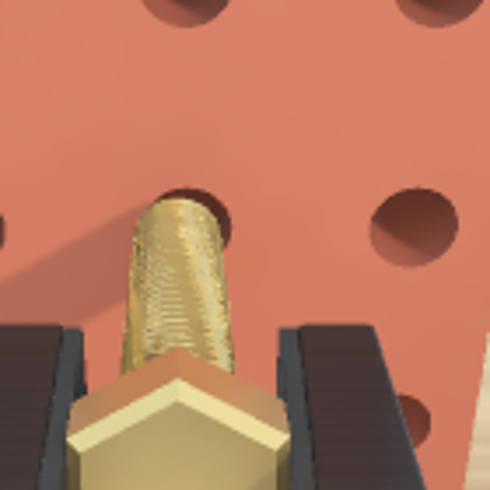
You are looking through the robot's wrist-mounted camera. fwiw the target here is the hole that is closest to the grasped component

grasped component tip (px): (177, 238)
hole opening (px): (187, 228)
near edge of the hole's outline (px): (188, 187)
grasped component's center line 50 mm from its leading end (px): (178, 439)
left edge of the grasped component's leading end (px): (134, 237)
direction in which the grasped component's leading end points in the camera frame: [-0.02, -0.44, 0.90]
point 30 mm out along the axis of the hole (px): (184, 376)
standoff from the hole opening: 3 mm
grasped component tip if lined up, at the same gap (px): (187, 241)
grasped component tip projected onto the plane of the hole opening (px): (177, 225)

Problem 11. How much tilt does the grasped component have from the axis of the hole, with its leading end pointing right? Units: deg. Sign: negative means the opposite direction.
-1

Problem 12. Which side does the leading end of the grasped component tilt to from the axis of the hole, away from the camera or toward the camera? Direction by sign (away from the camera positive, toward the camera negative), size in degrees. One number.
11

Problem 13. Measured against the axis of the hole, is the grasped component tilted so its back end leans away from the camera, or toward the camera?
toward

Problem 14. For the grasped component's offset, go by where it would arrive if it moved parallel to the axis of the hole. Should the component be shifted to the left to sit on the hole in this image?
No

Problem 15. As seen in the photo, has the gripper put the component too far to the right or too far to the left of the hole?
It has put it too far to the left.

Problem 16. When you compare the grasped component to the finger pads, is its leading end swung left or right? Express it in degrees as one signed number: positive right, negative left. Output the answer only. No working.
-1

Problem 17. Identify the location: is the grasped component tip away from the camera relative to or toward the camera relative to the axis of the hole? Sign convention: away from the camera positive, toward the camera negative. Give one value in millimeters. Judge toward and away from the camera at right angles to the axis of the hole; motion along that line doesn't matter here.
0
